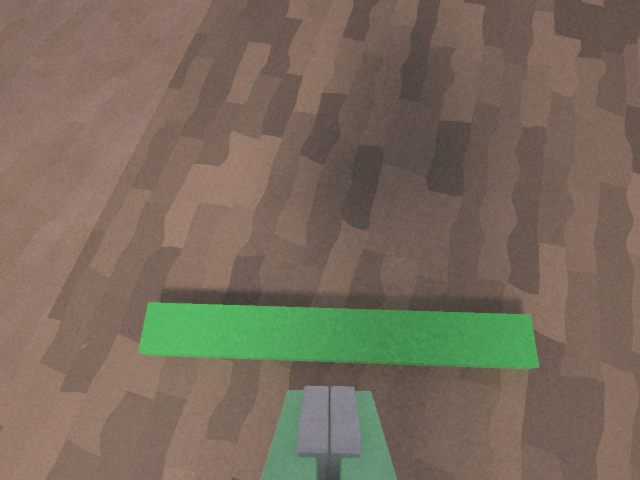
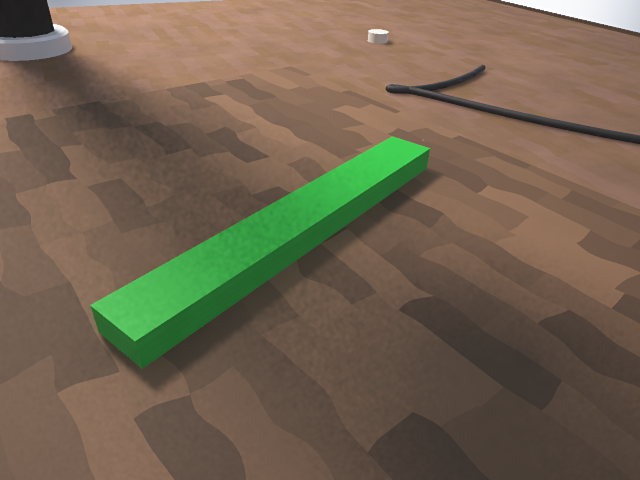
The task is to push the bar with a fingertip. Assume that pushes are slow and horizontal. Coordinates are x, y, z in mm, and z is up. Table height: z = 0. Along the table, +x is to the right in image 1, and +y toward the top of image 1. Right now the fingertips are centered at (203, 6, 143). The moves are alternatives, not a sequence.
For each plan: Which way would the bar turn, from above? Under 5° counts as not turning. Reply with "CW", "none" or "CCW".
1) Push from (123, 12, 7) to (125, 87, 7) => CW
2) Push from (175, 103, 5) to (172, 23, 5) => CCW
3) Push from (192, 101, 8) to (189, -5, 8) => CCW
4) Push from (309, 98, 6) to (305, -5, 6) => CW
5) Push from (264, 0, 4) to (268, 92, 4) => CCW
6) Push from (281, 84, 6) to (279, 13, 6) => CW
